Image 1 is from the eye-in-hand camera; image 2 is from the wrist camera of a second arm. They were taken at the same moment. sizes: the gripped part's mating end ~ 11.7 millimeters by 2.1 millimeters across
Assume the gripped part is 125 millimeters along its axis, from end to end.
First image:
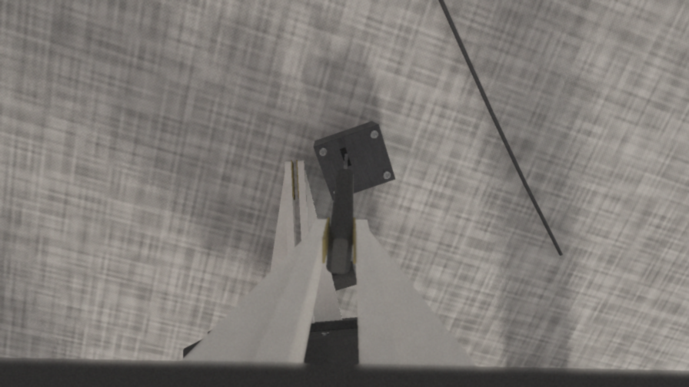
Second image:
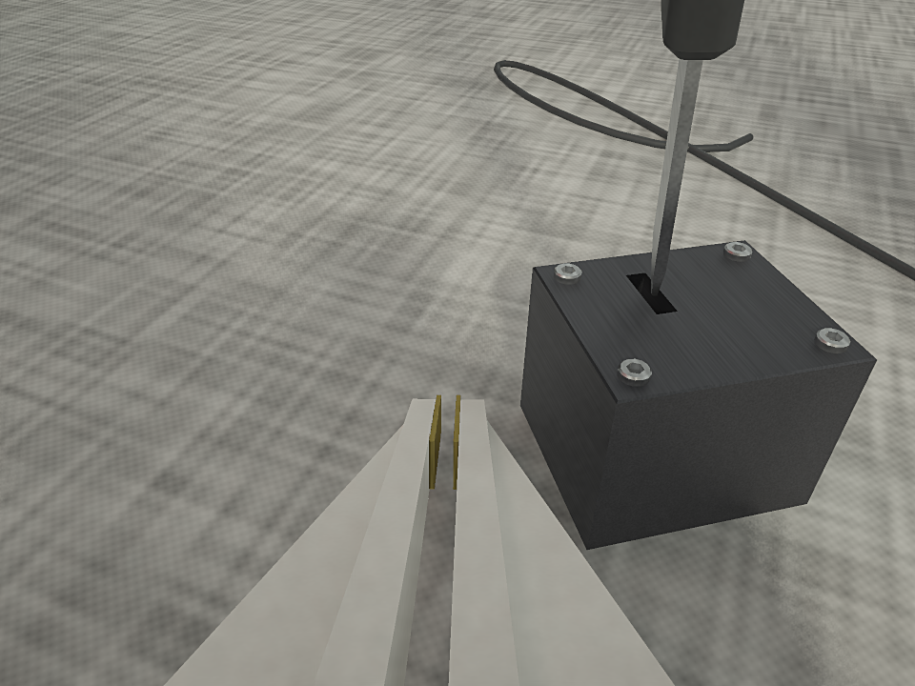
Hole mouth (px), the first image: (345, 157)
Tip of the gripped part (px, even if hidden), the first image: (345, 158)
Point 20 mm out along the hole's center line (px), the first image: (347, 162)
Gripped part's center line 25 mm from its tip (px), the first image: (345, 170)
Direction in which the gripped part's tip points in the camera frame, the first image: [0.02, -0.40, 0.92]
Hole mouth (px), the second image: (650, 292)
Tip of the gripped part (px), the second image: (653, 284)
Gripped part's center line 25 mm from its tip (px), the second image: (671, 173)
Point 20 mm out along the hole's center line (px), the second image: (670, 200)
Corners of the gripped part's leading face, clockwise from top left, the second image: (651, 272), (656, 272), (657, 295), (651, 295)
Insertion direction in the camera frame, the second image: [-0.01, 0.78, 0.62]
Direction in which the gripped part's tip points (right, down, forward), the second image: [0.08, 0.69, 0.72]
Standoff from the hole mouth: 2 mm
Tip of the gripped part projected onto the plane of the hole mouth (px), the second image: (651, 294)
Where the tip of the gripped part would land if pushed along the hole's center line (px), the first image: (345, 157)
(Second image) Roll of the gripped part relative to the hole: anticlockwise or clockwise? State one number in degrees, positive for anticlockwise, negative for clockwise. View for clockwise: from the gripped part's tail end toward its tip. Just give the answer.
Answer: -23.9
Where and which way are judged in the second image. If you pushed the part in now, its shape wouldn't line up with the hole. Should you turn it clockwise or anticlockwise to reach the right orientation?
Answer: Turn it anticlockwise.
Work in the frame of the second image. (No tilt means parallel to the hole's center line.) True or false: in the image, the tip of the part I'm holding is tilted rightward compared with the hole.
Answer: True
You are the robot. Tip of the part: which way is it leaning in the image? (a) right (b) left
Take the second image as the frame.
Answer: a
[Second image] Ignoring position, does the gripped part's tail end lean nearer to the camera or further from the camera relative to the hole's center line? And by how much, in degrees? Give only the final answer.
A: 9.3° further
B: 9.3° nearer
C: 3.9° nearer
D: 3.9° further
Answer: B
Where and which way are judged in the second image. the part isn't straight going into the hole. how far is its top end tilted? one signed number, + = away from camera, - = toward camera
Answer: -9.3°
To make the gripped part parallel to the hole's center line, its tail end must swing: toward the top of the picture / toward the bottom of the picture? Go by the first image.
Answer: Up
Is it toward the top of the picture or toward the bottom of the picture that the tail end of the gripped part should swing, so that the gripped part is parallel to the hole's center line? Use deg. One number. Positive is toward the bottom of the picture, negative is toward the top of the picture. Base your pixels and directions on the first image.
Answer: -8.4
